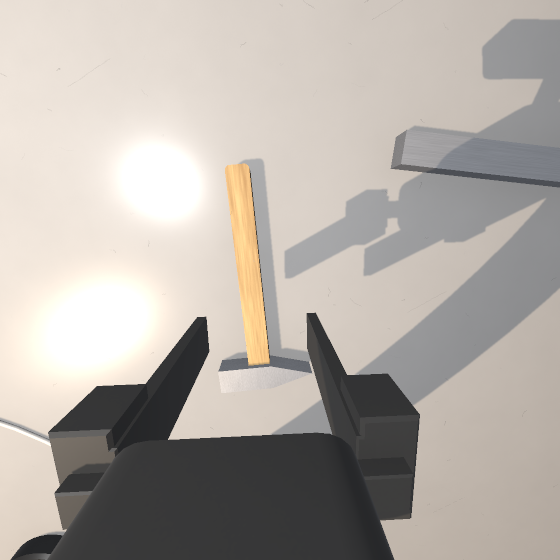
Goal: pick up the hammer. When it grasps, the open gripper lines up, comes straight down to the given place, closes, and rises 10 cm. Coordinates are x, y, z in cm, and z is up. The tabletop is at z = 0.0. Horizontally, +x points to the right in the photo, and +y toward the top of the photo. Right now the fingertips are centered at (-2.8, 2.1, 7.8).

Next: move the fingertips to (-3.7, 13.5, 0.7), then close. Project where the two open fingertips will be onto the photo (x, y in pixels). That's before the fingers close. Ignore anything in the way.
(208, 161) and (286, 160)

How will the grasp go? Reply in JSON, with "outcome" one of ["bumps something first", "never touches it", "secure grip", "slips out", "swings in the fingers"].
{"outcome": "swings in the fingers"}
